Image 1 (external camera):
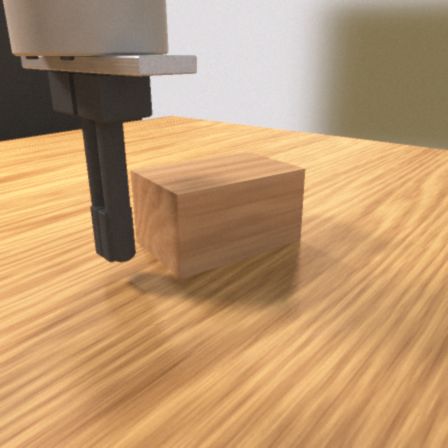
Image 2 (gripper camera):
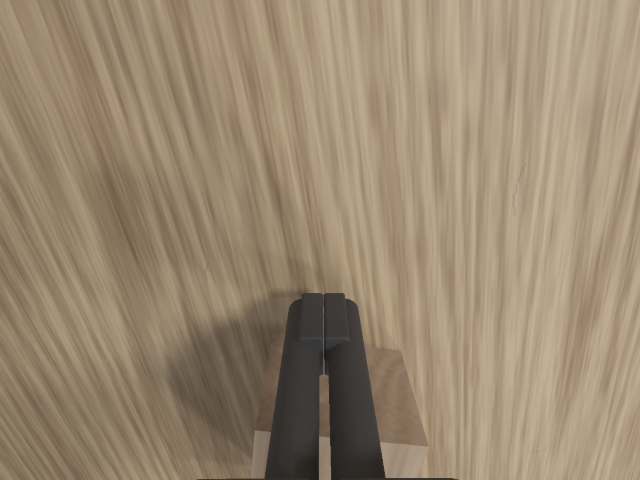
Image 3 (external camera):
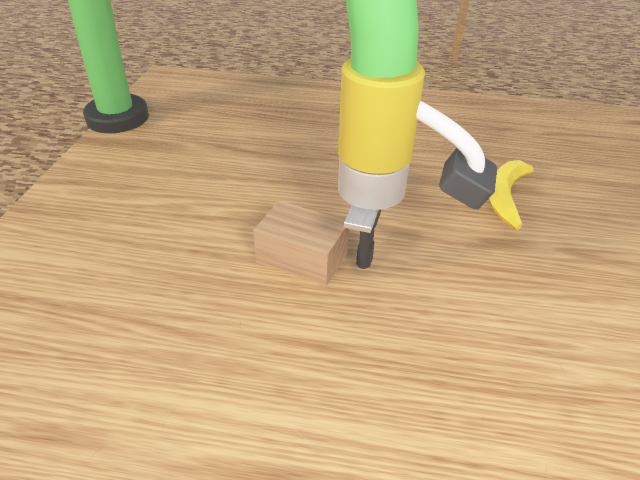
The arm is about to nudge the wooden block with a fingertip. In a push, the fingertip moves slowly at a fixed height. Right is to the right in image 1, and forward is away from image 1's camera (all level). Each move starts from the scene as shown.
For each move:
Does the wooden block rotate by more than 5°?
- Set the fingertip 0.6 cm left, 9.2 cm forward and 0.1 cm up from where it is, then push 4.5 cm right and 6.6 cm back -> Yes.
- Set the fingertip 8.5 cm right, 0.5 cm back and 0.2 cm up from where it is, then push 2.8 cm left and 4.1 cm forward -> No.
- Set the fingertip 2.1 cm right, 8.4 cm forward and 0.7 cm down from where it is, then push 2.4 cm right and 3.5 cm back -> No.
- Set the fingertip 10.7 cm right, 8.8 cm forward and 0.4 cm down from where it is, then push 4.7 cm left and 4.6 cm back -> Yes.
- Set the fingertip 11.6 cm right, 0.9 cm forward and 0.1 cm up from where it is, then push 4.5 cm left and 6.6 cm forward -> Yes.
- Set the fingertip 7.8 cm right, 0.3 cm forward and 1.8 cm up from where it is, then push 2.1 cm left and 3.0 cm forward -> No.
